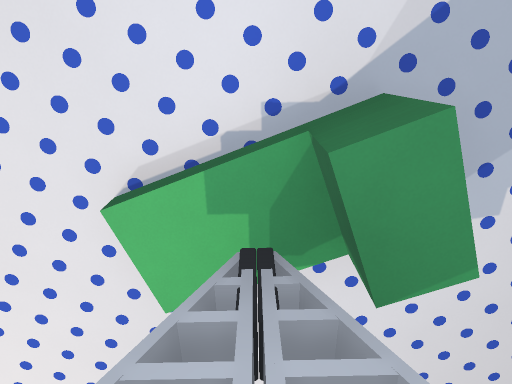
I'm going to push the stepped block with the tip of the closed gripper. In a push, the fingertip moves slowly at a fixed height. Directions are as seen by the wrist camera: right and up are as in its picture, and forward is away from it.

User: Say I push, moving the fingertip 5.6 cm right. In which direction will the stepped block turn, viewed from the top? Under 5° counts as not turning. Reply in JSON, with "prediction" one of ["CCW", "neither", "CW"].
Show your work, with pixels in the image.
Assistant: The push goes from [256, 273] to [430, 272].
In the image, it goes mostly right.
The center of mass is at [306, 208]. Projected to the push's height, it's at [310, 219].
The push's line passes below the center of mass.
Pushing right, below the center of mass, turns it counterclockwise.
Answer: {"prediction": "CCW"}

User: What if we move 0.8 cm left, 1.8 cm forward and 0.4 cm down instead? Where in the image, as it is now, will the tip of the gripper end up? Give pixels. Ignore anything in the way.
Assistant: [235, 271]

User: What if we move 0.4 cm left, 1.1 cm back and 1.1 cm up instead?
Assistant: [242, 244]

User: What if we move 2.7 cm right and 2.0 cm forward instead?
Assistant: [327, 259]

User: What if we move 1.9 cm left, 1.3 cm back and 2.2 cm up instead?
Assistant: [191, 206]

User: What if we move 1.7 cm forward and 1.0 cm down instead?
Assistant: [256, 286]
